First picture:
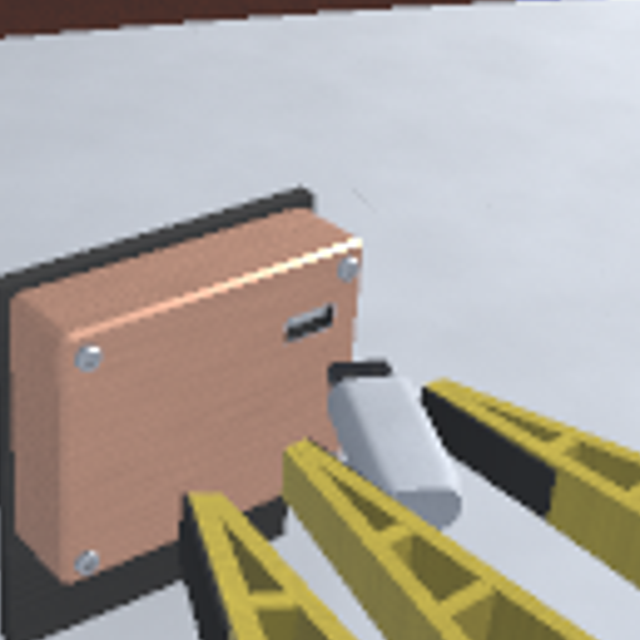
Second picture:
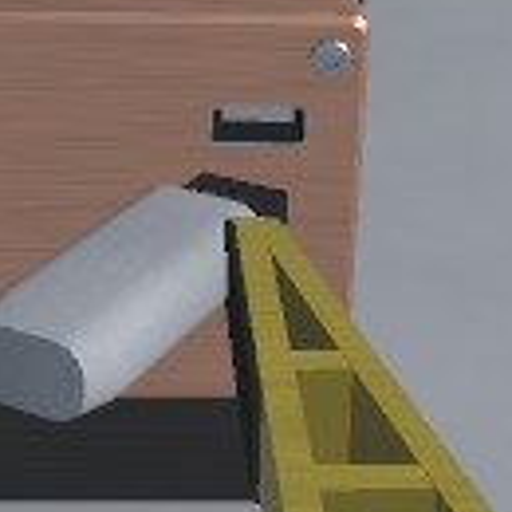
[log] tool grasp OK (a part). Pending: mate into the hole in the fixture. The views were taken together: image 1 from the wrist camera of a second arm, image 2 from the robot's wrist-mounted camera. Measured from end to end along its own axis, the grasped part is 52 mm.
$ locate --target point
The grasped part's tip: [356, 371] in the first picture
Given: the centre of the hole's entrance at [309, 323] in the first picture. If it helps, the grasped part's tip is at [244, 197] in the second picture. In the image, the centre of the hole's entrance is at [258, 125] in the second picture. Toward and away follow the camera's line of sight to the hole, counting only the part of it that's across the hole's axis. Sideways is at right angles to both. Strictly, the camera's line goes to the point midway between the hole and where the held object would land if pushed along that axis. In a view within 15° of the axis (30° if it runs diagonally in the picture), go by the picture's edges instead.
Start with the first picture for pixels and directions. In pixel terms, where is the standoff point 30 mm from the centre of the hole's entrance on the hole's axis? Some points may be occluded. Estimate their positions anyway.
[407, 388]
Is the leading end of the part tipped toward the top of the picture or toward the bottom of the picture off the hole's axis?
up
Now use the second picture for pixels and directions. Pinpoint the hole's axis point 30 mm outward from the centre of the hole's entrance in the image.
[281, 237]
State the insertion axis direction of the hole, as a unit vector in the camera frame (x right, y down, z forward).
[-0.01, -0.31, 0.95]
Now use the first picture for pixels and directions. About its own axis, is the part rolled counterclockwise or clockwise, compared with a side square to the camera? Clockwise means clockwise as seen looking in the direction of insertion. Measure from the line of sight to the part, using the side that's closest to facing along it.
clockwise
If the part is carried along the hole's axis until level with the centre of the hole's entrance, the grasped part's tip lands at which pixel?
[297, 330]
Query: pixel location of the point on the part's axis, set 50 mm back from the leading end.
[417, 504]
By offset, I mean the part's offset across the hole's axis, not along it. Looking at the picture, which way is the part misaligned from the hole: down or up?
Down
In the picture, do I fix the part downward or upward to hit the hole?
Fix it upward in the picture.
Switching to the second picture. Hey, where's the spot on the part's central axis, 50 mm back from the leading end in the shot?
[33, 362]
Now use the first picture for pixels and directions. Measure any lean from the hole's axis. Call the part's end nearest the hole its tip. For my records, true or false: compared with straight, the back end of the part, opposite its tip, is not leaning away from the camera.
True
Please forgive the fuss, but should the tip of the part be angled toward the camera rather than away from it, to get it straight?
Yes
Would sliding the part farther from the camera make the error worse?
No
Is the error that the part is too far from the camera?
No
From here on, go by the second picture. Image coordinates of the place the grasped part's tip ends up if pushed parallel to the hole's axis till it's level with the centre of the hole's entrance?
[233, 129]
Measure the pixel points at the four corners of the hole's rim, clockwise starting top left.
[212, 107], [306, 108], [304, 143], [211, 142]
